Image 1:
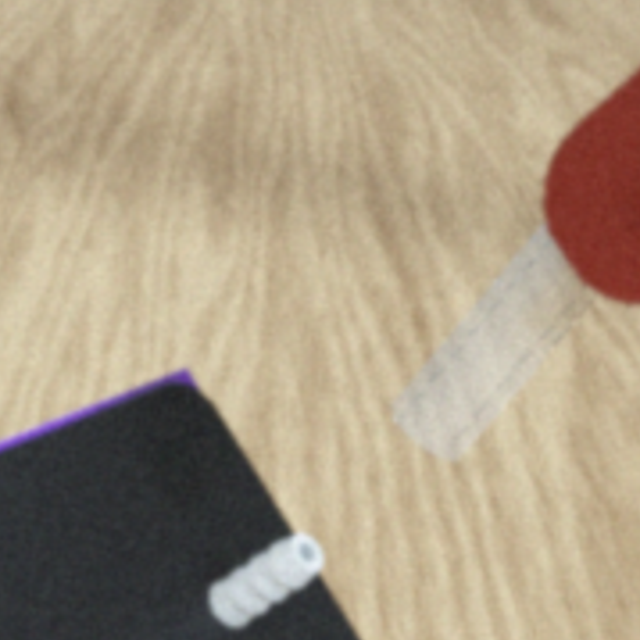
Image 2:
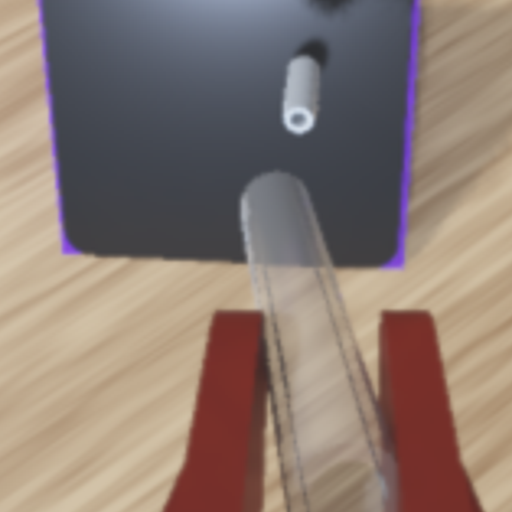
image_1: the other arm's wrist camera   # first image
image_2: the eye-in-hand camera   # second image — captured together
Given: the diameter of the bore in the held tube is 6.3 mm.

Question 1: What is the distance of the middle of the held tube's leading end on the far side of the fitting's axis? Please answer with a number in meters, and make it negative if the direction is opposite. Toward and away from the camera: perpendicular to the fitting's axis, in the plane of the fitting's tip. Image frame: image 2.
-0.004
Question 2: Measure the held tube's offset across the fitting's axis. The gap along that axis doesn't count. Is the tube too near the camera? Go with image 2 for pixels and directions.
Yes
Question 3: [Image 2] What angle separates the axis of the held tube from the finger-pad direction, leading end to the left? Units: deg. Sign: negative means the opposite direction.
9.7
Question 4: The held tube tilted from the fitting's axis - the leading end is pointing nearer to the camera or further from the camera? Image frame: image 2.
further
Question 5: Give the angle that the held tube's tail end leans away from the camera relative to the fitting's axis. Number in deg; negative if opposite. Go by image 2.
-16.7
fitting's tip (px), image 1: (307, 552)
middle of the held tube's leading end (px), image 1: (424, 433)
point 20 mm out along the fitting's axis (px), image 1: (424, 474)
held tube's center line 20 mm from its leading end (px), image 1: (537, 299)
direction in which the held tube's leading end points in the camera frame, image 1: [-0.56, 0.73, 0.40]
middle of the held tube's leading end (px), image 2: (274, 204)
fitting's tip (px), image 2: (298, 119)
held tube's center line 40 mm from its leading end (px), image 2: (325, 414)
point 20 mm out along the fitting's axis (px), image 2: (289, 206)
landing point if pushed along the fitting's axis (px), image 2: (288, 99)
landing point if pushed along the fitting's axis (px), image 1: (282, 529)
